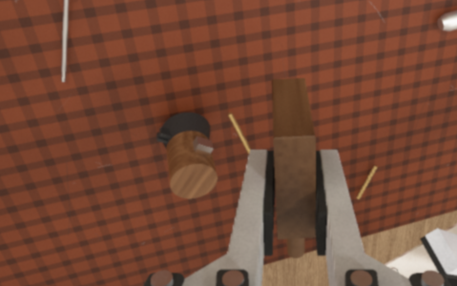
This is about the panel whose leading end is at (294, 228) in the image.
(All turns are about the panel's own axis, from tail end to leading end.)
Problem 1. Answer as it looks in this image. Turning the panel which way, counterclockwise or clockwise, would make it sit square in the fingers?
clockwise
